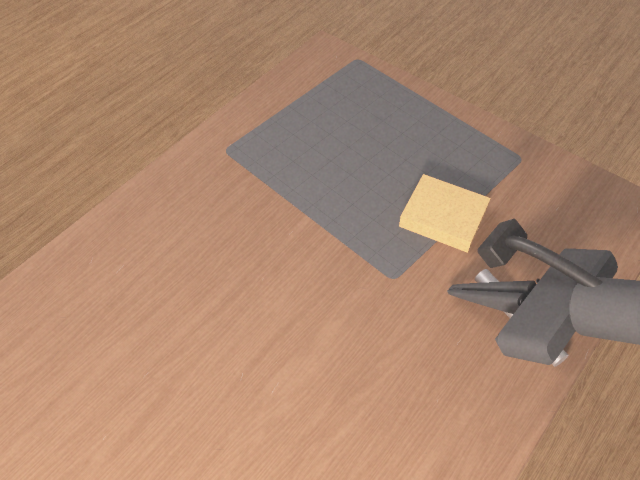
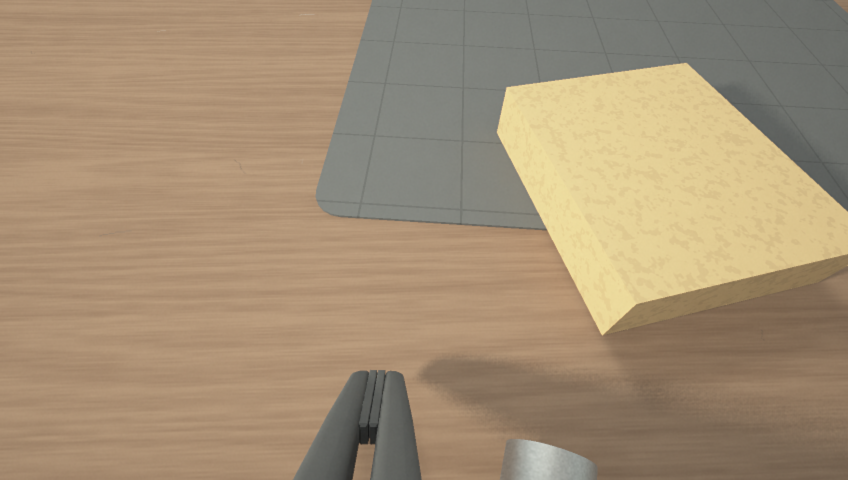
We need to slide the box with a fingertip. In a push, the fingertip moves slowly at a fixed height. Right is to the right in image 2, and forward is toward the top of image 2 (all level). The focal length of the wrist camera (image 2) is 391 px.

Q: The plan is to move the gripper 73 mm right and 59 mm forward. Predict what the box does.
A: It slides along with almost no turn.

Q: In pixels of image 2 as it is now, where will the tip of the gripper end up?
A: [602, 204]

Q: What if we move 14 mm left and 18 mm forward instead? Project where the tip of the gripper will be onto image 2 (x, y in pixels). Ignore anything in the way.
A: [332, 311]

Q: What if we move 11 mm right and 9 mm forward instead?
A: [419, 345]
